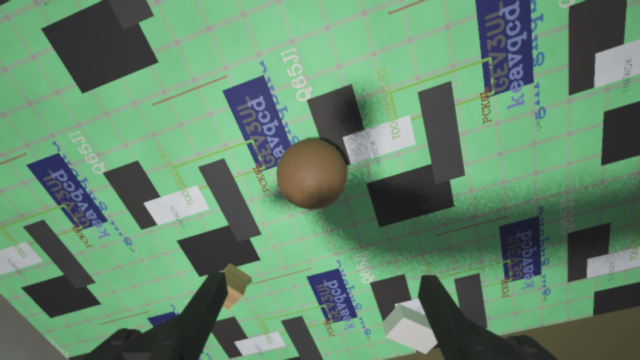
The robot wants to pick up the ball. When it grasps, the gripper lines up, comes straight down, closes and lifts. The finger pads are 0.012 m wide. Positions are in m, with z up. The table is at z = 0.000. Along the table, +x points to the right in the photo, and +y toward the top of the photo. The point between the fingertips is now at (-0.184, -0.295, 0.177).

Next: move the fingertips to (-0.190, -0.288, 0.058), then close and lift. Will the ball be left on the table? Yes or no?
Yes
